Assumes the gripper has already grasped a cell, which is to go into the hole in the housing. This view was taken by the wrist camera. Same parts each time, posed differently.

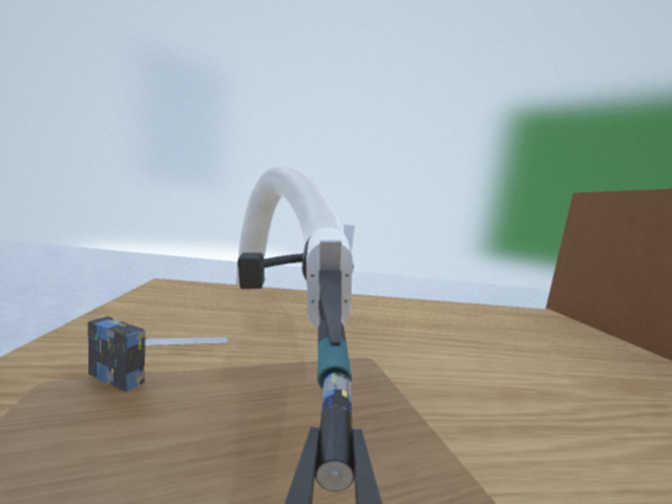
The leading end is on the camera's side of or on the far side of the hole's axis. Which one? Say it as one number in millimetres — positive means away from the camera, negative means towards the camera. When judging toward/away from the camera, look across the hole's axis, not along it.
-3.3
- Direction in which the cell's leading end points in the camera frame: [0.02, -0.20, 0.98]

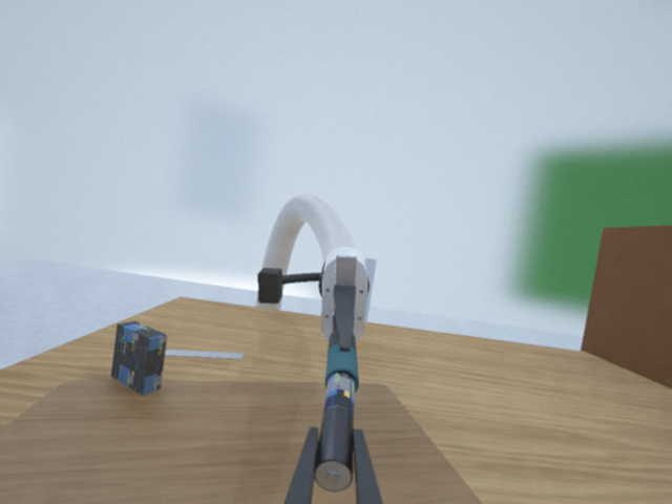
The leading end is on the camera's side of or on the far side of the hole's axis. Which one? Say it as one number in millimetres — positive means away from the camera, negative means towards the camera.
-5.5
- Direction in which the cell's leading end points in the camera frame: [0.07, -0.20, 0.98]

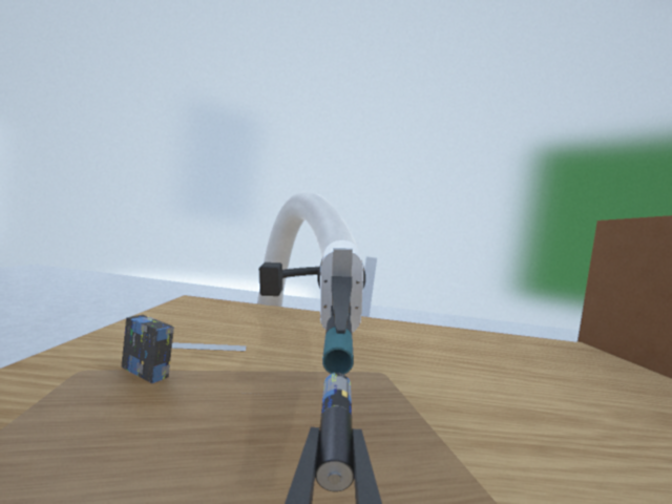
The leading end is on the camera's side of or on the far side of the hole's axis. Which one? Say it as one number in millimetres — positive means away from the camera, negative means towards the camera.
0.0
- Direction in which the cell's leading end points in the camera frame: [0.02, -0.20, 0.98]

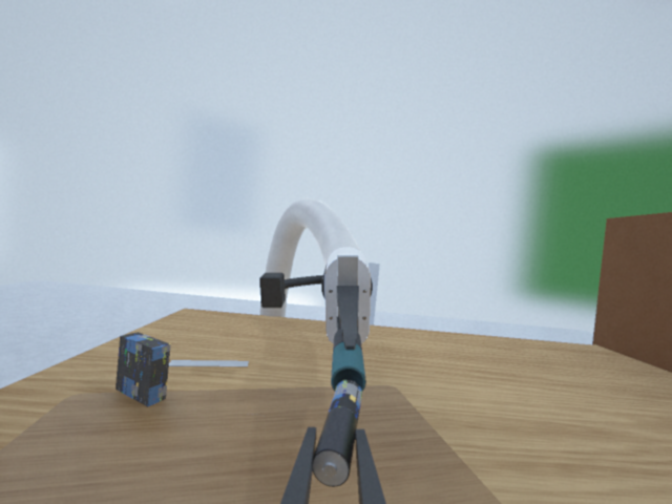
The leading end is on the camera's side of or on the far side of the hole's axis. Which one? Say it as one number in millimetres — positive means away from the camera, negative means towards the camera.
+5.1
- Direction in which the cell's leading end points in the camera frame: [0.18, -0.05, 0.98]

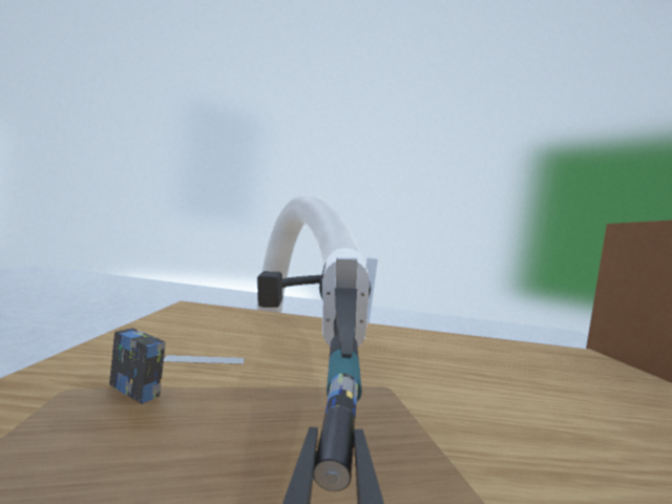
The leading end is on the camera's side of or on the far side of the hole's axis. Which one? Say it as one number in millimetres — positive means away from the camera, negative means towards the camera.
-6.1
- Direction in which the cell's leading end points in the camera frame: [0.12, -0.20, 0.97]

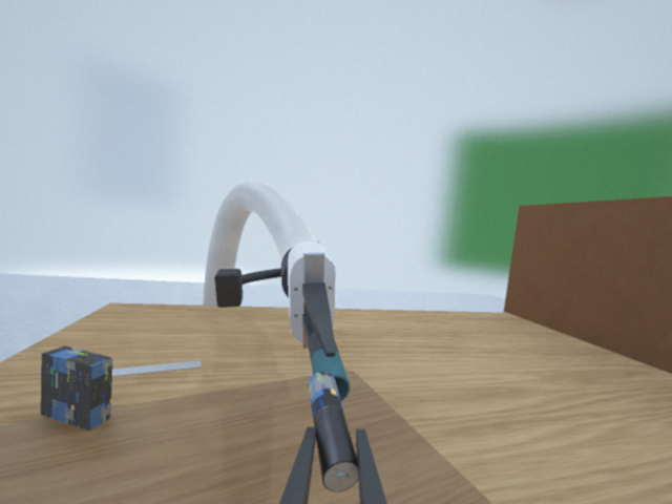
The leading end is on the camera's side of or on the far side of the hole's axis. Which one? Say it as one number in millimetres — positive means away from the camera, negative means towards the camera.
-12.6
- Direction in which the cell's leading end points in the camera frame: [-0.19, -0.23, 0.95]

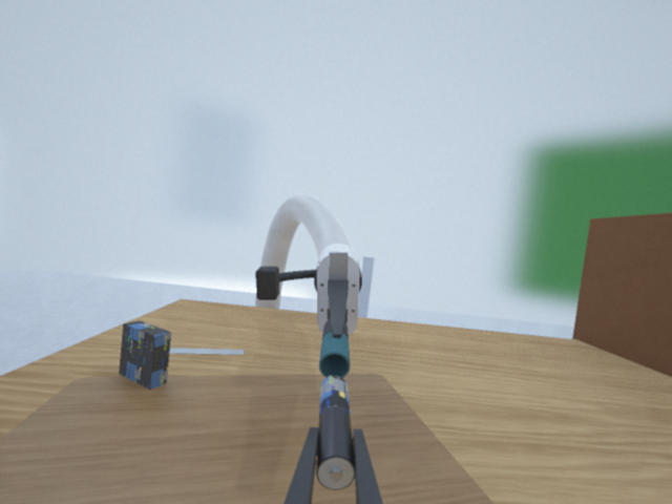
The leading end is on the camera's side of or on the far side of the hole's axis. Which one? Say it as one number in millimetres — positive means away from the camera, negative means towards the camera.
-2.8
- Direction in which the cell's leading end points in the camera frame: [-0.02, -0.14, 0.99]

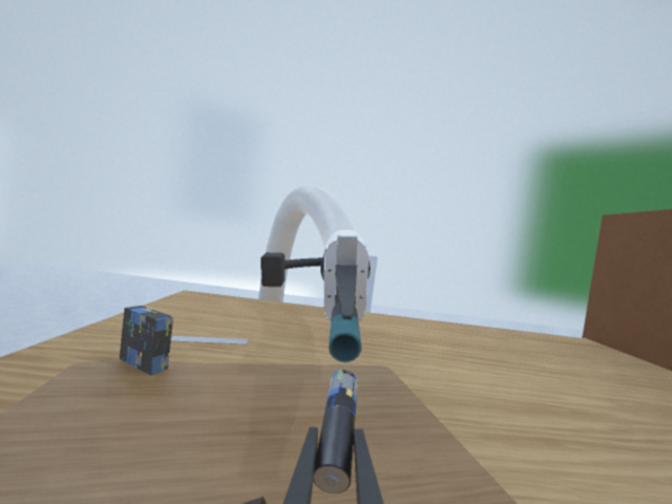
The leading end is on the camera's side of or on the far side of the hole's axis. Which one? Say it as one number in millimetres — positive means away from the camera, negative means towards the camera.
+12.8
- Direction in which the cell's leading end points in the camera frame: [0.12, -0.28, 0.95]
